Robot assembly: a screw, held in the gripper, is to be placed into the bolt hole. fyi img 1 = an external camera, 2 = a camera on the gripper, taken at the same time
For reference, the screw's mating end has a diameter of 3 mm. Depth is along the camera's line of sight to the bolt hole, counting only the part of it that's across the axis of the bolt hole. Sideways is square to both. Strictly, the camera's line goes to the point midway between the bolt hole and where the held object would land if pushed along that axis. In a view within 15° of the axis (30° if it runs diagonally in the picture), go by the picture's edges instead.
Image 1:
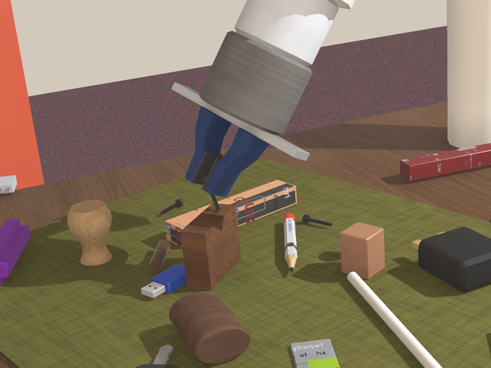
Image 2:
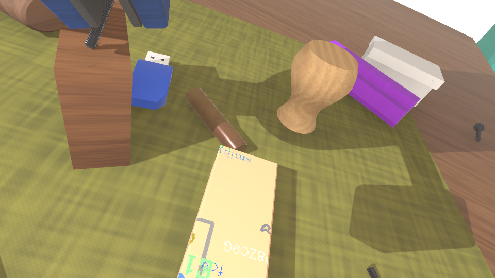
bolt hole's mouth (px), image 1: (215, 212)
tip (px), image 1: (218, 209)
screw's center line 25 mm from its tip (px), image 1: (205, 177)
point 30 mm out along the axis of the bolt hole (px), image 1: (211, 172)
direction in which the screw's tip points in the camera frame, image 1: [0.37, 0.92, 0.16]
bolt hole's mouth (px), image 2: (95, 42)
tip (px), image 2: (90, 45)
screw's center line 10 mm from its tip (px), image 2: (101, 17)
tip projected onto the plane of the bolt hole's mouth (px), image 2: (90, 47)
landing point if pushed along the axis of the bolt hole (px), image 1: (218, 210)

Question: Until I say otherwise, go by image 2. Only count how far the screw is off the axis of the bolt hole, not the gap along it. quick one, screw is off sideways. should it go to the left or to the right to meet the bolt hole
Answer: to the right

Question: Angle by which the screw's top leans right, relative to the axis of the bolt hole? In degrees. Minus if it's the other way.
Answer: 19

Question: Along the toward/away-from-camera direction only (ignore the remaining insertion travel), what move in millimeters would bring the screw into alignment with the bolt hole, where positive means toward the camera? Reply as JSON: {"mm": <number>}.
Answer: {"mm": -3}

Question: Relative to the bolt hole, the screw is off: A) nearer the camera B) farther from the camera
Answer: A
